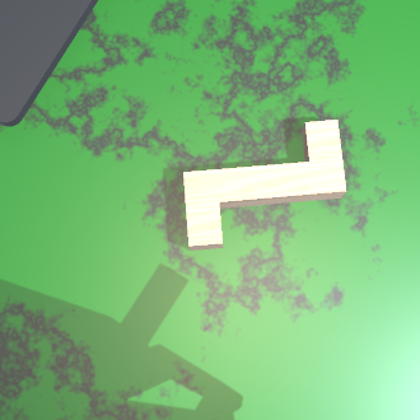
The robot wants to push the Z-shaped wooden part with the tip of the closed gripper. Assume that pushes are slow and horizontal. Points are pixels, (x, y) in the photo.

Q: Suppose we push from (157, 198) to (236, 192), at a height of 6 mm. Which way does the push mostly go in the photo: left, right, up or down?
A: right

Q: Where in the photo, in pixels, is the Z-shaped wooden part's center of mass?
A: (263, 185)

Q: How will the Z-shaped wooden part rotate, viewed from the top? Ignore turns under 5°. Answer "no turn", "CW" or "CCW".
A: no turn
